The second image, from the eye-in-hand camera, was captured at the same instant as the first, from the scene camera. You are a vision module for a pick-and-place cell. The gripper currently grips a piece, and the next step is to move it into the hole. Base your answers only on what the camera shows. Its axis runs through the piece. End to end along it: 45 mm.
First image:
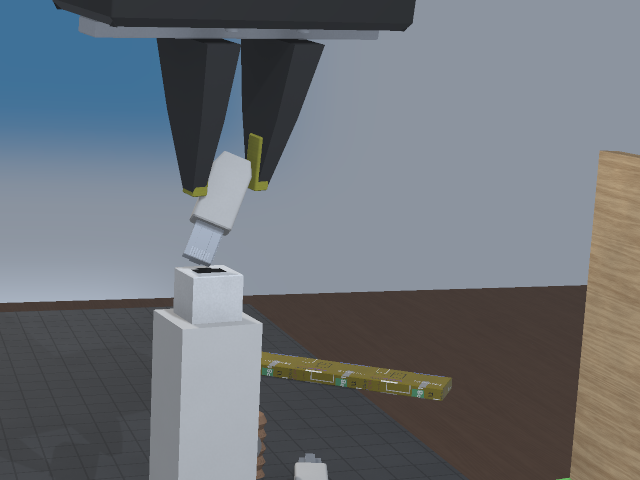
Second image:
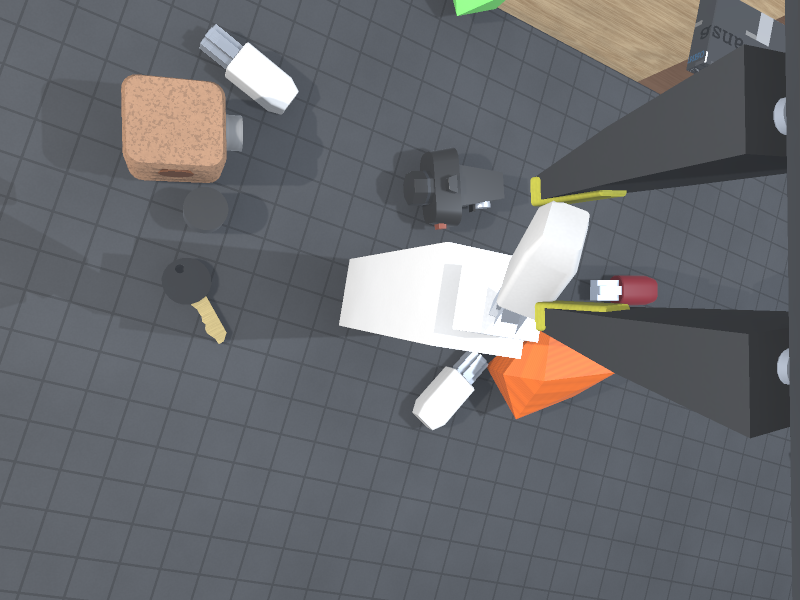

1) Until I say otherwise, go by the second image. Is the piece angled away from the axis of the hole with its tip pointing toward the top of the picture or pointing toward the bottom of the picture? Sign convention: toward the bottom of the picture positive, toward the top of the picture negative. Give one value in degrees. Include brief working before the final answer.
Tip at (508, 314)
30 mm back along its center line: (543, 260)
If it were straight, that would be at (571, 319)
The difference has a component of 58.2 px toward the top of the picture
At about 4.09 px/mm, that's 58.2 / 4.09 = 14.2 mm
Its tail end leans asin(14.2 / 30) = 28° that way, so its tip points toward the bottom of the picture
So: 28

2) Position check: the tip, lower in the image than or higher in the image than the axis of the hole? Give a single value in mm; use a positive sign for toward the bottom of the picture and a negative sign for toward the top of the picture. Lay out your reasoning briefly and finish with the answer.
Tip at (508, 314), hole at (514, 302)
Gap along the axis ≈ 3.6 mm
Pushed straight in, it lands at (502, 314)
Its miss has a component of 12.1 px toward the bottom of the picture
Scale that way ≈ 3.39 px/mm
Offset = 12.1 / 3.39 = 3.6 mm
So: 3.6

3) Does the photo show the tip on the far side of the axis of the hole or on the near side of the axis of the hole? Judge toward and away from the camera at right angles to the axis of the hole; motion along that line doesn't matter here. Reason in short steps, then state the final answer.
The second image: tip at (508, 314), hole at (514, 302)
The first image: tip at (196, 260), hole at (208, 270)
Let g be the gap along the axis, d the offset away from the second image's camera, and s the offset downward in the second image
s ≈ 3.6 mm
In the second image it looks -1.7 mm out along the axis: 0.51 g + 0.86 d - 0.02 s = -1.7
In the first image it looks 3.9 mm out along the axis: 0.98 g - 0.18 d - 0.1 s = 3.9
Solving: g = 3.6 mm, d = -4.0 mm
So: near side

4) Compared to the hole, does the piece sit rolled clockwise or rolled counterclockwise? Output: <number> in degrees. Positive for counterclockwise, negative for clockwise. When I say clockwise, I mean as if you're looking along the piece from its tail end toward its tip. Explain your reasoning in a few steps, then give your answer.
Across its tip, its midline runs from (494, 309) to (522, 320)
Matched to the hole, that would run from (493, 313) to (523, 316)
So it's rolled about 18° clockwise
So: -18

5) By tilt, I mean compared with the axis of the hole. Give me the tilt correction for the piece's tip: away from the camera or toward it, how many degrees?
Toward the camera, 13°

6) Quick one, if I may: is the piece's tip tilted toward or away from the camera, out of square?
Away
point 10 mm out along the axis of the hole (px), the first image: (209, 245)
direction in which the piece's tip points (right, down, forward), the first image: [-0.33, 0.90, -0.28]
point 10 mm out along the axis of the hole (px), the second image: (533, 303)
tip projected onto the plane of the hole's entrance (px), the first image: (196, 269)
